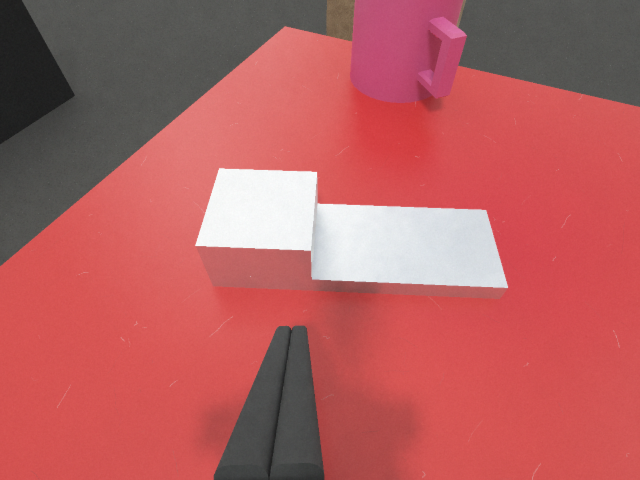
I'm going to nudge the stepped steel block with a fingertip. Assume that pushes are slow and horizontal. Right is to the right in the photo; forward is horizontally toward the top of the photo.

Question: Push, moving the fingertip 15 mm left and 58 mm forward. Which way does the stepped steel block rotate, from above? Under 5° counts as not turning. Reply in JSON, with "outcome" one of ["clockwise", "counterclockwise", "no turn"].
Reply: {"outcome": "clockwise"}
